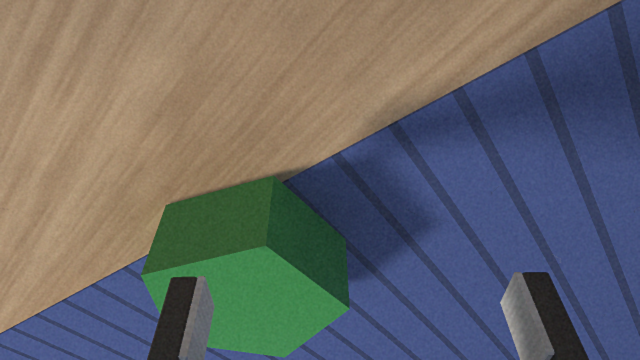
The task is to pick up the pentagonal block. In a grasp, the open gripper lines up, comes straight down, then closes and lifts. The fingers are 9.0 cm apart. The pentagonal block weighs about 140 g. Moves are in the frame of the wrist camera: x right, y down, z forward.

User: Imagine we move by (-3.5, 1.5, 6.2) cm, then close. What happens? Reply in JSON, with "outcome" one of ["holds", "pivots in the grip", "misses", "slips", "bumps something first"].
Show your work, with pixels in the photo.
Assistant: Open fingertips: (167, 288) and (368, 286)
Their height above the table: 1.8 cm
Way in: clear.
The fingers overlap it by 1.8 cm from their tips.
Width at the pads: 7.4 cm
Once gripped, the pads press on it about 20° from head-on.
Weight: about 140 g
Center of mass: (249, 273), 1.0 cm horizontally from the middle of where it's gripped
The pads can hold that.
Answer: {"outcome": "holds"}

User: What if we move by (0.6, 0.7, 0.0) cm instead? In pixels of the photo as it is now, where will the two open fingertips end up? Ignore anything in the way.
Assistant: (231, 313) and (527, 309)
